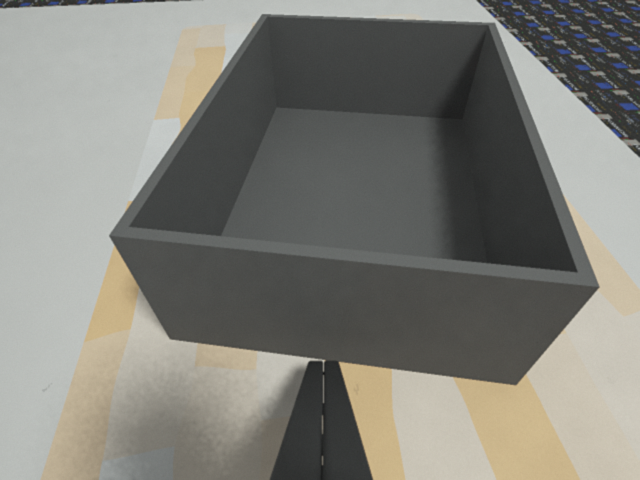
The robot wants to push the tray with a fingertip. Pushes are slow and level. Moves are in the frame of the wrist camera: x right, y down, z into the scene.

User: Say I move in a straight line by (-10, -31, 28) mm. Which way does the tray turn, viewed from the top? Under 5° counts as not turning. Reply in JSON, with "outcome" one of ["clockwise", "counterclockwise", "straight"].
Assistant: {"outcome": "clockwise"}
